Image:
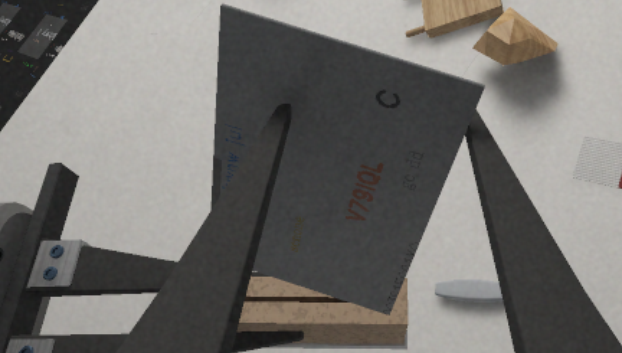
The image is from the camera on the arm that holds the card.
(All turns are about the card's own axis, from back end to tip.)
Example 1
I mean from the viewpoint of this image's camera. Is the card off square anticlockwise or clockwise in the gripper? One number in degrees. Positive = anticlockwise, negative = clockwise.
-13
